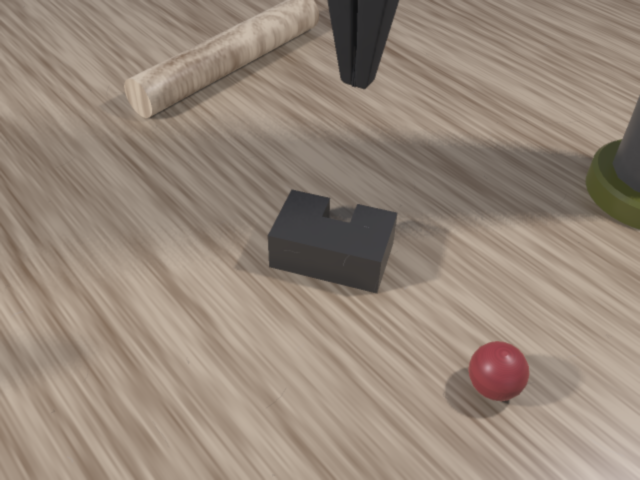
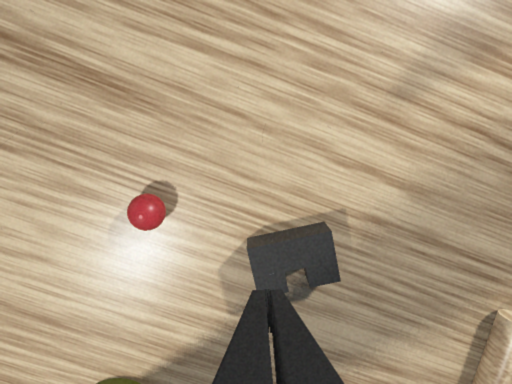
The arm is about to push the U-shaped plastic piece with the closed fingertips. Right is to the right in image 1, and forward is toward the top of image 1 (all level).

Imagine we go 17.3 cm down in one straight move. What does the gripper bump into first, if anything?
The table
